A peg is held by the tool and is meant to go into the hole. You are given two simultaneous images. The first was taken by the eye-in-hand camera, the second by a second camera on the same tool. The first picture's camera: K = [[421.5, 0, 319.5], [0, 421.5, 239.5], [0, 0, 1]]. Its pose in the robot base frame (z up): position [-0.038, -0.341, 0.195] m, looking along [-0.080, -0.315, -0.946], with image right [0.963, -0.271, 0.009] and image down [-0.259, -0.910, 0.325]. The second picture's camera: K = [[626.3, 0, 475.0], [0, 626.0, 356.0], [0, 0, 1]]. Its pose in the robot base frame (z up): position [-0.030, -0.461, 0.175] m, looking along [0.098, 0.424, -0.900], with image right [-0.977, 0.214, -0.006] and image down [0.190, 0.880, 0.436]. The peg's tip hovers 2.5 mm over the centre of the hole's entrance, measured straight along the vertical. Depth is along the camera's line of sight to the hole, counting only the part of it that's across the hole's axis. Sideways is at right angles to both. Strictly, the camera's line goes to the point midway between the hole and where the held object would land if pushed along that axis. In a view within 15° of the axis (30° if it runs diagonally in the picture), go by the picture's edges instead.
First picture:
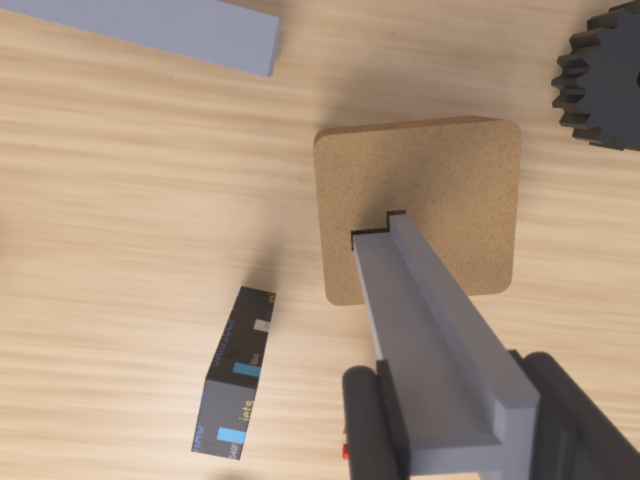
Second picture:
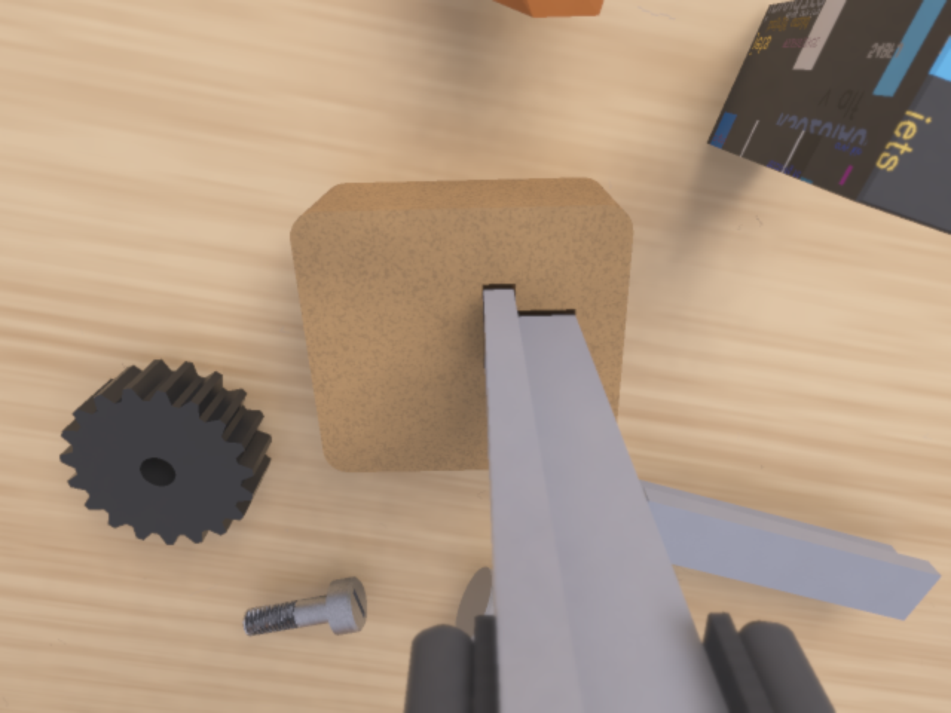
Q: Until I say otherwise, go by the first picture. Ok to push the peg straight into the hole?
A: Yes. It's lined up and straight, so push it straight in.
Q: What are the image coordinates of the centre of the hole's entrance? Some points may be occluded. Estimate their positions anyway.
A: (378, 238)
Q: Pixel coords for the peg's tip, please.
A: (380, 241)
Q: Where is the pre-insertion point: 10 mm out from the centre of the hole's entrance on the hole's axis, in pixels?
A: (382, 247)
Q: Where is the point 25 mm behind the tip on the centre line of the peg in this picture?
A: (390, 265)
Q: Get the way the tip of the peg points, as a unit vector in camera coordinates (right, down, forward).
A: [0.00, -0.33, 0.95]
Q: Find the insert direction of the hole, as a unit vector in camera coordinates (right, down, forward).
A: [-0.01, -0.33, 0.95]
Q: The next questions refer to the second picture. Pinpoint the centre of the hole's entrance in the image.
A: (529, 326)
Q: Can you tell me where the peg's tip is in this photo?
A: (529, 329)
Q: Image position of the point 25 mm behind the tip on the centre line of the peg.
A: (538, 378)
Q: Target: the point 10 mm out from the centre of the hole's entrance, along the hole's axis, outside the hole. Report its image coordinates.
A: (532, 344)
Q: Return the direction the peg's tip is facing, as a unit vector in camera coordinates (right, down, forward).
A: [0.00, -0.44, 0.90]
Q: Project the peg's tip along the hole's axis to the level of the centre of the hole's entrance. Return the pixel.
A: (528, 325)
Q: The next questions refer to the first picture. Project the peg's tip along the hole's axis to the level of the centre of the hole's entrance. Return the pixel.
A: (379, 239)
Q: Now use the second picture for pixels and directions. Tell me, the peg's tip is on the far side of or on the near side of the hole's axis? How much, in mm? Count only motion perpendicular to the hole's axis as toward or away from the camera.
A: 0.4 mm to the near side
